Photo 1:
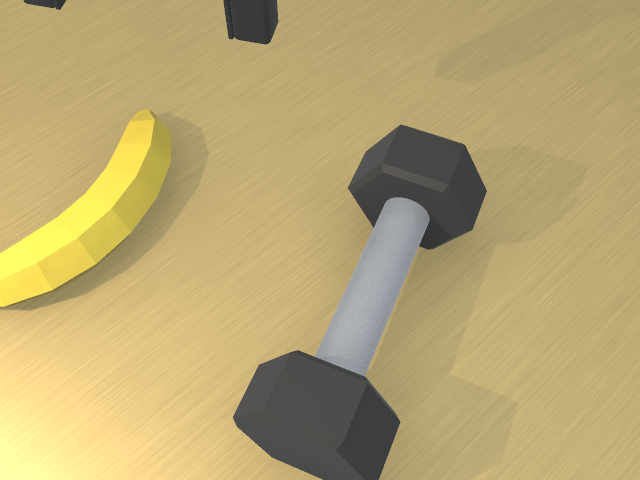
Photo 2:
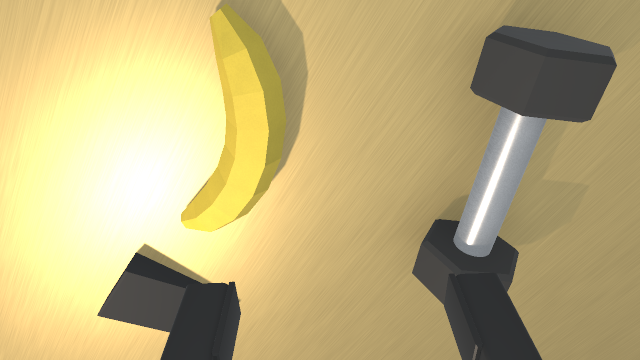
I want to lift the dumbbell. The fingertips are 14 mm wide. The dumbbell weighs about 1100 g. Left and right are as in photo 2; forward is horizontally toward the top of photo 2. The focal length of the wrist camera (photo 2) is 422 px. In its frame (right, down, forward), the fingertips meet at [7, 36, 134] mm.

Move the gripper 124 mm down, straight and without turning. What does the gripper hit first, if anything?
The banana

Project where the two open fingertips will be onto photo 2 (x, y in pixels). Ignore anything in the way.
[272, 133] and [388, 128]

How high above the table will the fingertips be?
24 mm

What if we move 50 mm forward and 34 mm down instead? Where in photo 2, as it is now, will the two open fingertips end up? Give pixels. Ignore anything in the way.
[239, 109] and [441, 100]

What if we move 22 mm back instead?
[244, 342] and [436, 335]
